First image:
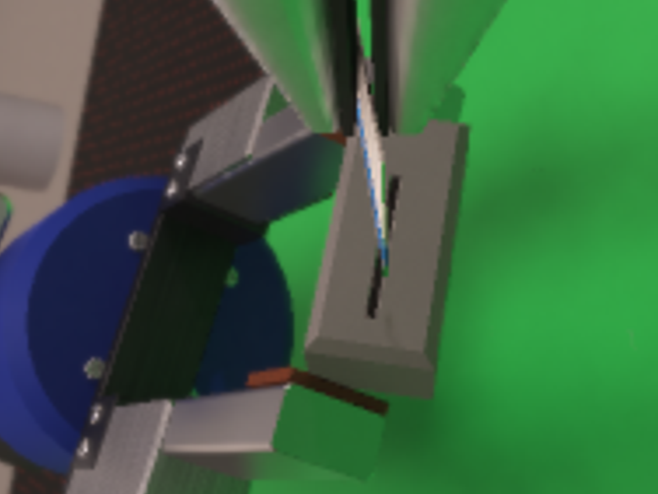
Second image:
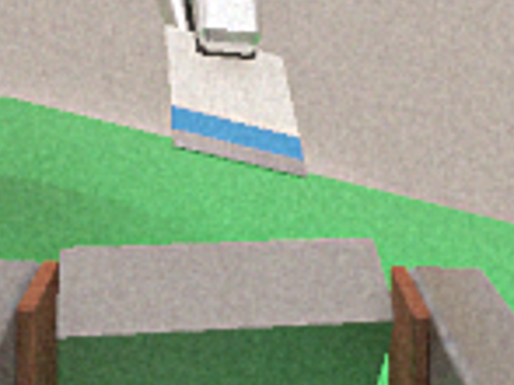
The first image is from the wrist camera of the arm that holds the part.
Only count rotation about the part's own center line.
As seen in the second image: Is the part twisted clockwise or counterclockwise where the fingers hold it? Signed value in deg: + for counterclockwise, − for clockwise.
-10.9

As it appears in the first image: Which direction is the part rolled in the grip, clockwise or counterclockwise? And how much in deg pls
Counterclockwise, 10.9 degrees

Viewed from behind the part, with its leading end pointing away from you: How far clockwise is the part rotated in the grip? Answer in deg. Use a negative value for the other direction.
-10.9

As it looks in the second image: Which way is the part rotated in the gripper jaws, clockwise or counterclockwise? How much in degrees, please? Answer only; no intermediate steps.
Clockwise, 10.9 degrees
